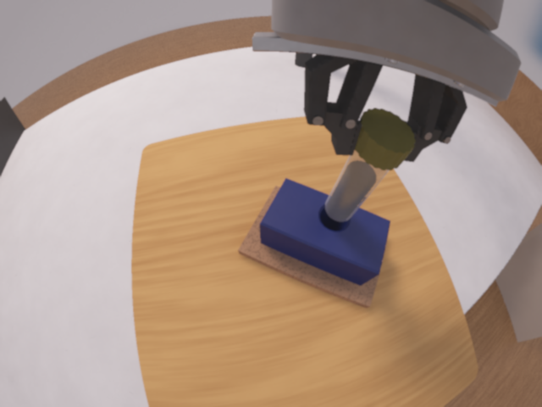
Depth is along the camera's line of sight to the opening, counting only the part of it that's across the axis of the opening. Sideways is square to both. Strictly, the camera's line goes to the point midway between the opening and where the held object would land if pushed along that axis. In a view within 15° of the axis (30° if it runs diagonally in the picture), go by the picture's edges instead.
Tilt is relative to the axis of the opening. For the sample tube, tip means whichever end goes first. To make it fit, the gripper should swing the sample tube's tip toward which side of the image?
Right
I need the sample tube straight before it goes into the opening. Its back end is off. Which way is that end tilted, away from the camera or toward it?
Toward the camera.
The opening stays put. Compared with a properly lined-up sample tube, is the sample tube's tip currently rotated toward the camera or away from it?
The tip is rotated 6° away from the camera.
